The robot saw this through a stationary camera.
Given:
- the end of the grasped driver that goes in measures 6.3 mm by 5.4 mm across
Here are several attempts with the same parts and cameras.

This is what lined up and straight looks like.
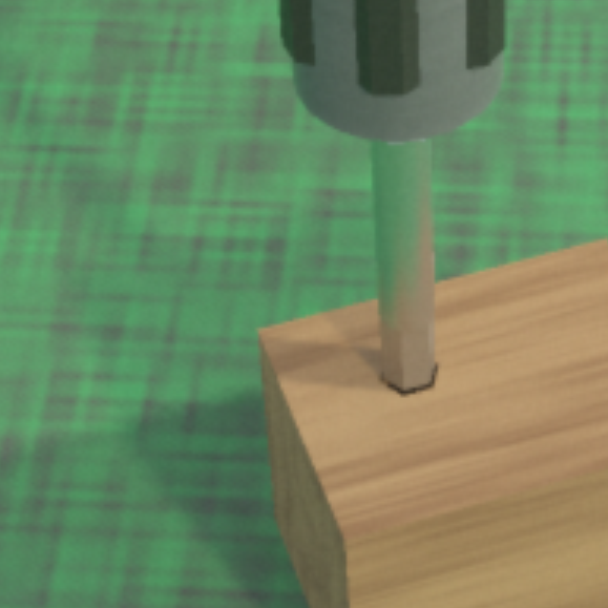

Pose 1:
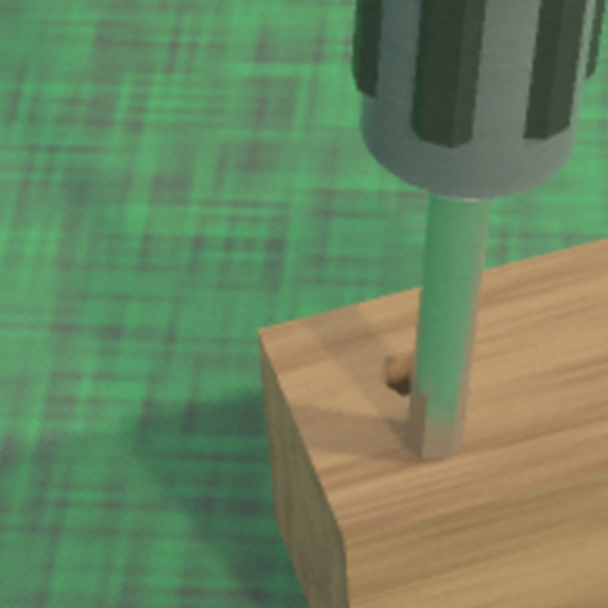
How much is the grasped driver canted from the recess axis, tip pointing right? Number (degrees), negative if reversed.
-5
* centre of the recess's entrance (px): [408, 372]
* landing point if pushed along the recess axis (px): [434, 445]
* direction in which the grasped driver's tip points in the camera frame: [-0.03, 0.73, 0.69]

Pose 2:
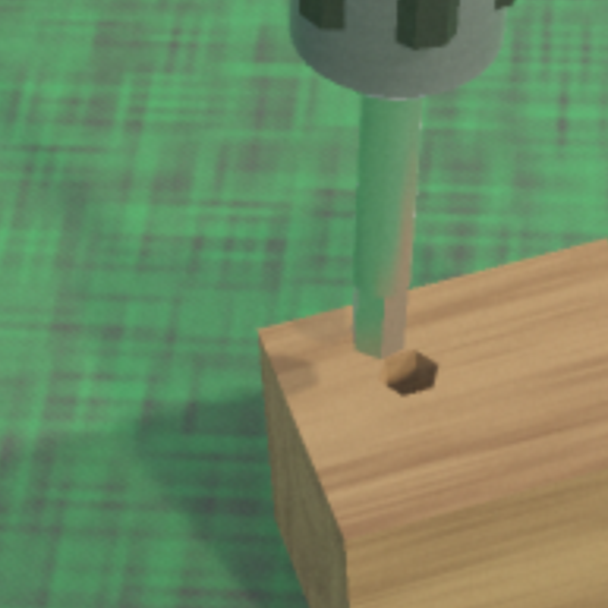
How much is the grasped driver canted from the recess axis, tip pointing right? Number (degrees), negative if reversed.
-4
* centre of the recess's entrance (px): [408, 372]
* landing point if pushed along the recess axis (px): [379, 385]
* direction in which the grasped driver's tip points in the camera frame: [-0.01, 0.70, 0.71]
